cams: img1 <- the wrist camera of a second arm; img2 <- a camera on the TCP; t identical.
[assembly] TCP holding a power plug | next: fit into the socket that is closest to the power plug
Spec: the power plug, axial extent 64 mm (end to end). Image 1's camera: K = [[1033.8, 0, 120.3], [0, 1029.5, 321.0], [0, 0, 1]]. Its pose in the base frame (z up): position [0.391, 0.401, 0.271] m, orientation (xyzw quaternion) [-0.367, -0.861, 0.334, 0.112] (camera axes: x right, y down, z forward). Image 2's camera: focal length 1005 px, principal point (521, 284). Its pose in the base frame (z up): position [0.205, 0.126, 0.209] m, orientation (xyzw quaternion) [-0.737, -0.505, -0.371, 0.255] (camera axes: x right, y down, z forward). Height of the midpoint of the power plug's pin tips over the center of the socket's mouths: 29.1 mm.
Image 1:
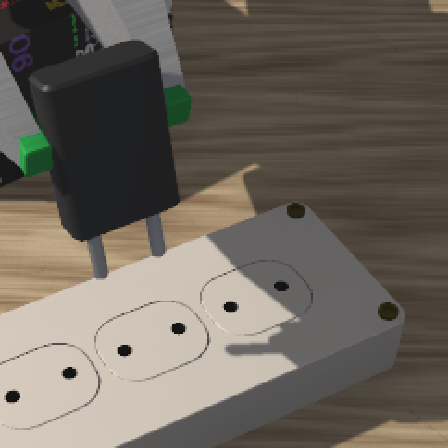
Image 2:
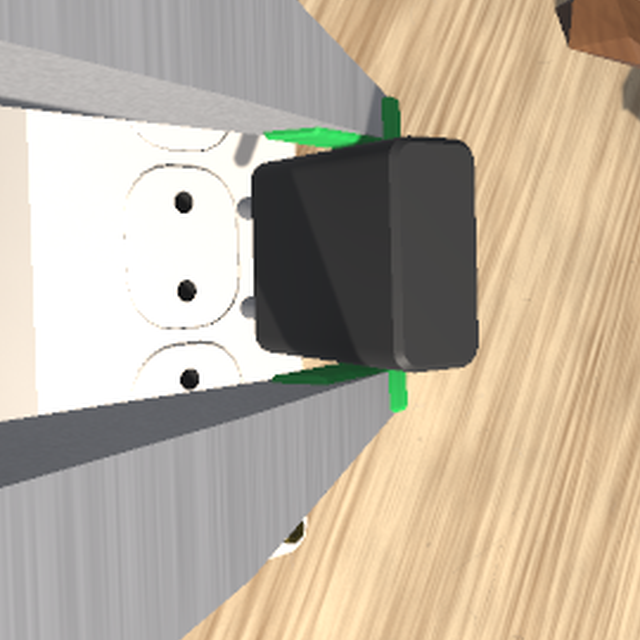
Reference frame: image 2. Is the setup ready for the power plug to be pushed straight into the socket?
No. Swing the power plug's tail end 14.0 degrees away from the viewer, pivoting on its leading end. Move the power plug 2.7 mm toward the top of the picture and 6.6 mm away from the viewer. Then push it straight in.
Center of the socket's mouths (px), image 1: (151, 339)
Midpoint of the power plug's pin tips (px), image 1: (130, 265)
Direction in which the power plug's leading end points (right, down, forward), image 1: [0.16, 0.80, 0.58]
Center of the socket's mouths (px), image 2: (185, 246)
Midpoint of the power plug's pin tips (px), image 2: (248, 258)
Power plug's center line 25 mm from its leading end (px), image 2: (309, 256)
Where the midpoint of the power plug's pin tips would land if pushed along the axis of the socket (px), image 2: (158, 260)
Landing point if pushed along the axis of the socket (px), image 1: (134, 328)

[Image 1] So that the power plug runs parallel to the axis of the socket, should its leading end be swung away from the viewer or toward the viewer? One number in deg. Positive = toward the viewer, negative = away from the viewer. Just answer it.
-12.7
